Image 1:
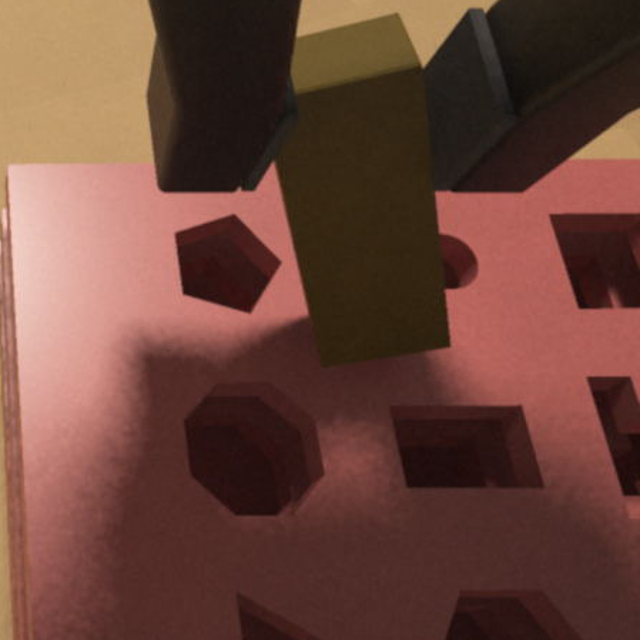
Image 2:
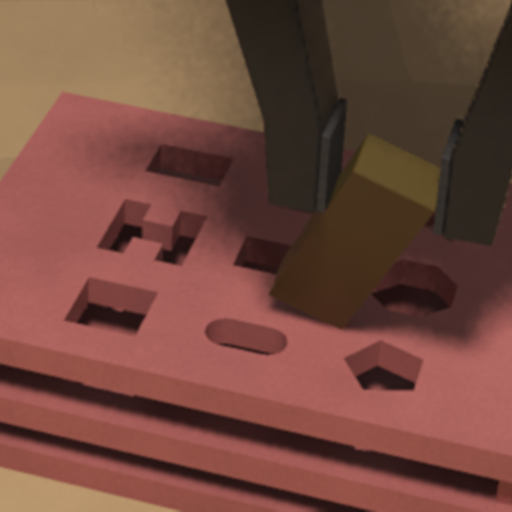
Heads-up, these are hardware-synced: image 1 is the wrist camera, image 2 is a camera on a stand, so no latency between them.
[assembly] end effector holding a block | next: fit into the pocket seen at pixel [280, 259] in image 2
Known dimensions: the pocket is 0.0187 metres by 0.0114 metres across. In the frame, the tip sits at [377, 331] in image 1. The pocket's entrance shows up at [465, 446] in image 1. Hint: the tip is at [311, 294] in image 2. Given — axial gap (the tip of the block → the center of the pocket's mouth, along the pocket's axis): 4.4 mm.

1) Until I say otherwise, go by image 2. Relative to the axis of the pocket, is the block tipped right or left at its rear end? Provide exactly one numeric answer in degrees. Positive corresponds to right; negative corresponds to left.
16

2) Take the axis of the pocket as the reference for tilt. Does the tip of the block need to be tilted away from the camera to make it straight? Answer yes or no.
no

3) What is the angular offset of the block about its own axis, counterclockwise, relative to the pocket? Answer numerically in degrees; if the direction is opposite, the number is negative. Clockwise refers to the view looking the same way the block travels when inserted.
0

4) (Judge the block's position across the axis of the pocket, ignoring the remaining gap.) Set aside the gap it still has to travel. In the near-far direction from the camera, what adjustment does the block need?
Move it farther from the camera.

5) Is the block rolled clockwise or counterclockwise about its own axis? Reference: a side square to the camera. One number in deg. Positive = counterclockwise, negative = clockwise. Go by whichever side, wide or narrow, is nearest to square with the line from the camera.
12

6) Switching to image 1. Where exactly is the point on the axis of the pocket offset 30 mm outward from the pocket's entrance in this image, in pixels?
[572, 380]

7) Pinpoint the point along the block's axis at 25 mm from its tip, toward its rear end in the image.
[357, 215]

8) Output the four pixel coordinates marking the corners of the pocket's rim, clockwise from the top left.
[388, 405], [521, 405], [544, 487], [406, 488]

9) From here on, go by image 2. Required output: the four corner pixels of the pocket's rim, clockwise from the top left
[246, 235], [328, 253], [315, 283], [232, 265]

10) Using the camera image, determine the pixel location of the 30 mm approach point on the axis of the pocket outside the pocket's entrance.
[289, 146]

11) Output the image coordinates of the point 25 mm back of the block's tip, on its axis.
[351, 239]

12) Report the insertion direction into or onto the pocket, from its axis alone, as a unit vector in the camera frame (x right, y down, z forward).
[-0.05, 0.83, 0.55]

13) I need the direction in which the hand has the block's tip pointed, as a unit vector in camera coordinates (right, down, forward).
[-0.29, 0.51, 0.81]

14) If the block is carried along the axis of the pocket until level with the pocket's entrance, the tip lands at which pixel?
[310, 310]

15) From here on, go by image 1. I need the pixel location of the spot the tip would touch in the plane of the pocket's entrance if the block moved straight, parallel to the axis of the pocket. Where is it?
[366, 341]

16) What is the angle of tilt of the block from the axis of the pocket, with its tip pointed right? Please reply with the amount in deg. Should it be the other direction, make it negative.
20

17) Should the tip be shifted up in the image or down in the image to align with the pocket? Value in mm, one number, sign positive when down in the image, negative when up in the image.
15.2

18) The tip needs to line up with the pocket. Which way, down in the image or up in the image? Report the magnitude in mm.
15.2 mm down
